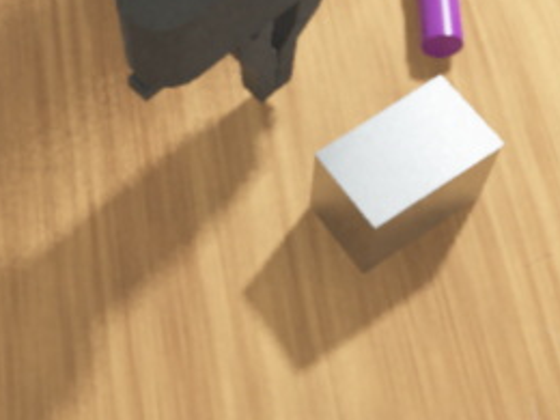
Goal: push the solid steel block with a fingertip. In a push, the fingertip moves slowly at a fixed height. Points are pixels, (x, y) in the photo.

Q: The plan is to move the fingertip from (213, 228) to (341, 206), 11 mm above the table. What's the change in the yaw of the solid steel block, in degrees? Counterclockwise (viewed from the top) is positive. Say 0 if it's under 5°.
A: 0
